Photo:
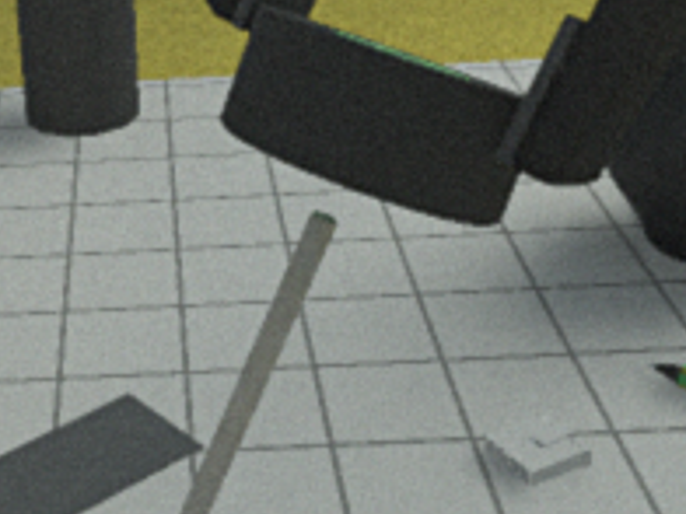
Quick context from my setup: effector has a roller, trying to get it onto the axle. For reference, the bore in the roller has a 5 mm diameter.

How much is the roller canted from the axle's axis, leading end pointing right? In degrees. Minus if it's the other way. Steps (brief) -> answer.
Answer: Leading end at [356, 172]
10 mm back along its center line: [383, 102]
If it were straight, that would be at [386, 104]
The difference has a component of 3.7 px left
At about 7.61 px/mm, that's 3.7 / 7.61 = 0.5 mm
Its tail end leans asin(0.5 / 10) = 3° that way, so its leading end points right
So: +3

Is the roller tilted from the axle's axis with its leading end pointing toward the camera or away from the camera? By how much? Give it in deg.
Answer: toward, 3°

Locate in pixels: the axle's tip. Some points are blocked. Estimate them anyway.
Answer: [325, 215]

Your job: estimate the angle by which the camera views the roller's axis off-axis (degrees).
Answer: 83°

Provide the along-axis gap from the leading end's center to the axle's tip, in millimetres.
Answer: 7.2 mm

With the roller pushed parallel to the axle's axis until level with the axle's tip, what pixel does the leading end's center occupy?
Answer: [334, 220]

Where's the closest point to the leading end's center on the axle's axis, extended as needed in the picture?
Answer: [346, 167]
